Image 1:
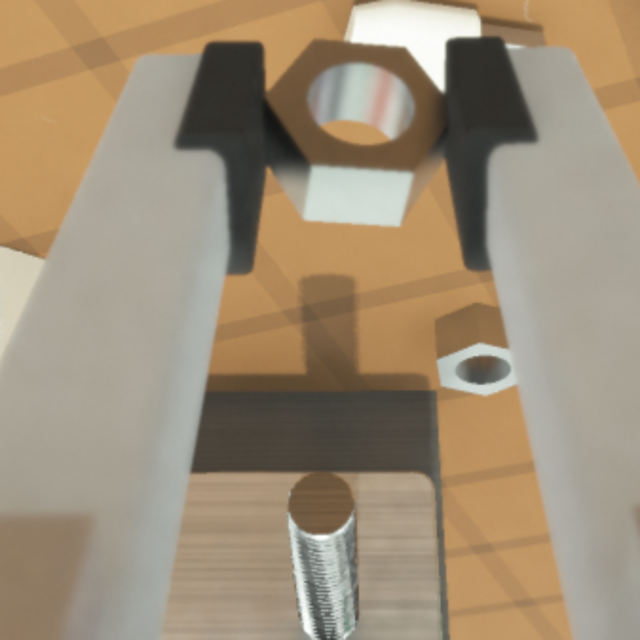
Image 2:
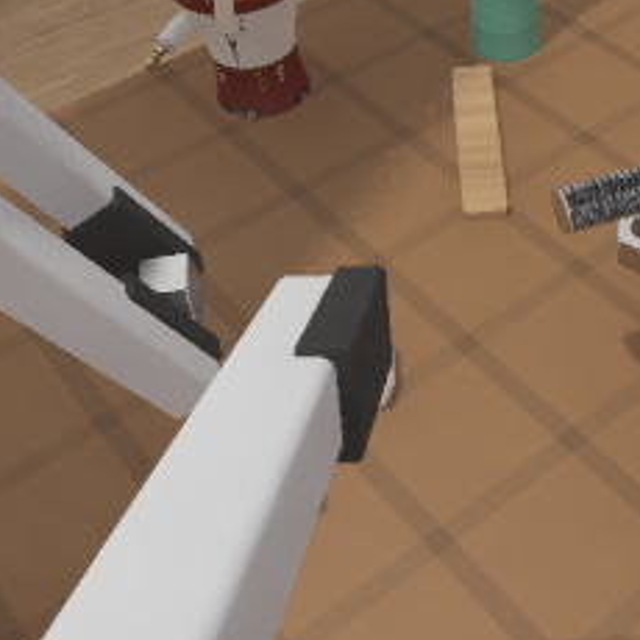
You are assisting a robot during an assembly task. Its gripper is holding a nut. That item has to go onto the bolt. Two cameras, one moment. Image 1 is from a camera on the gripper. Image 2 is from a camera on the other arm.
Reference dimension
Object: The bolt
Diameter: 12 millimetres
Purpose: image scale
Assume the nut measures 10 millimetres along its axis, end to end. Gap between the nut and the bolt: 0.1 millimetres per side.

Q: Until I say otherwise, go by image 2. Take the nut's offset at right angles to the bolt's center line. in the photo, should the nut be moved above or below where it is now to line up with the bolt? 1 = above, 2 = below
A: 2

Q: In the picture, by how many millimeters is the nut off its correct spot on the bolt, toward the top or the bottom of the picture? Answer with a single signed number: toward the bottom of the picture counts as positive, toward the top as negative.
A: -2 mm

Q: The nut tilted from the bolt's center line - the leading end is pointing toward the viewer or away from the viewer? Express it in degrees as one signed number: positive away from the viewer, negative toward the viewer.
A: -5

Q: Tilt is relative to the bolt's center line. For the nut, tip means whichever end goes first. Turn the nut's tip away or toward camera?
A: away

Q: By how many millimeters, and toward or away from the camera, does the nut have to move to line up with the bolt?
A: 7 mm toward the camera.

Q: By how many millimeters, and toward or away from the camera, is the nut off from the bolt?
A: 7 mm away from the camera.

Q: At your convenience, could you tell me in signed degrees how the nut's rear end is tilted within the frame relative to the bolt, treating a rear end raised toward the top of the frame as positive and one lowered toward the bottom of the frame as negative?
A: +6°

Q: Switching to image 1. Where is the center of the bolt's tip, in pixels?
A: [320, 503]

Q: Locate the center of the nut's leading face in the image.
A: [350, 159]

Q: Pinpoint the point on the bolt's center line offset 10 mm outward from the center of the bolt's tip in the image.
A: [318, 476]

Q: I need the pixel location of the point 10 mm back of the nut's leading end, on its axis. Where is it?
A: [361, 104]

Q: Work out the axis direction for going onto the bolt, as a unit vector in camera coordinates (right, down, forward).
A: [0.02, 0.70, 0.71]

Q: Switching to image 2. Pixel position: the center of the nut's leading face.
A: [197, 300]

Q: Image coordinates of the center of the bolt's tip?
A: [559, 211]

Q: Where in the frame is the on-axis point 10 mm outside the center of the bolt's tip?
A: [520, 222]

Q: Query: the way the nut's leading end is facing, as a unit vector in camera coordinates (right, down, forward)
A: [0.98, -0.16, 0.14]

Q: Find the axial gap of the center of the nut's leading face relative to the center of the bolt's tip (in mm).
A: 85 mm

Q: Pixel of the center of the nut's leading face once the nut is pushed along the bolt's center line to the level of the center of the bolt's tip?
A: [550, 206]

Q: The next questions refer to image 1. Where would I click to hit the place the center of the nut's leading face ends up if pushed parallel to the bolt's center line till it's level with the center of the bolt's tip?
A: [358, 482]
